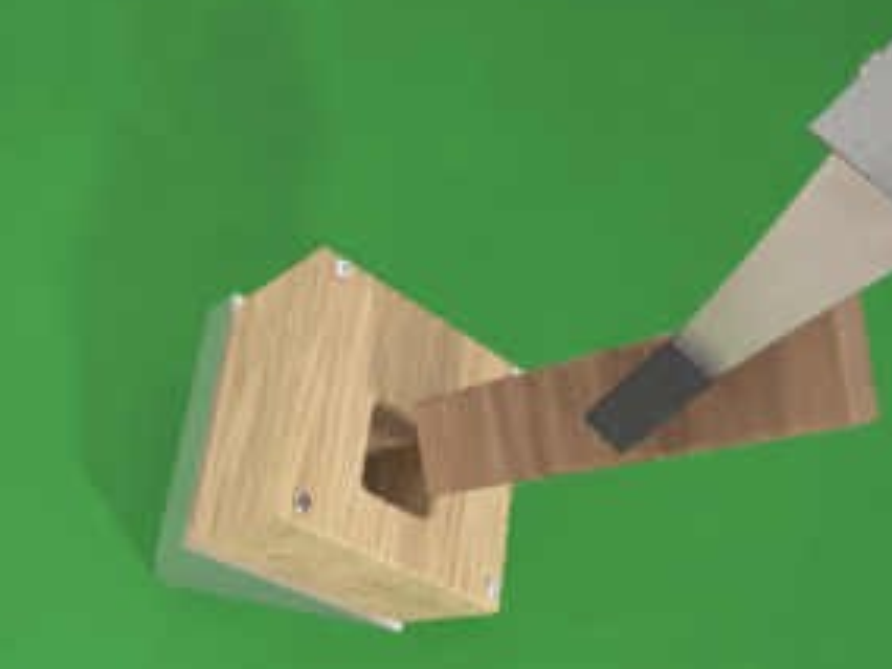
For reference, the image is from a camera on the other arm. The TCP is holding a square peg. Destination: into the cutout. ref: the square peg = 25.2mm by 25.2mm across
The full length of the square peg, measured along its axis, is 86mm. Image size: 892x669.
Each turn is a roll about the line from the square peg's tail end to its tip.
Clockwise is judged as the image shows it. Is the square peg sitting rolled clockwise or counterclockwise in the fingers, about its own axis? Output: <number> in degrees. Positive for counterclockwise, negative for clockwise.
-18
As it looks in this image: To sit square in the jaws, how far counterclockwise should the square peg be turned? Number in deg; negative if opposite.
18
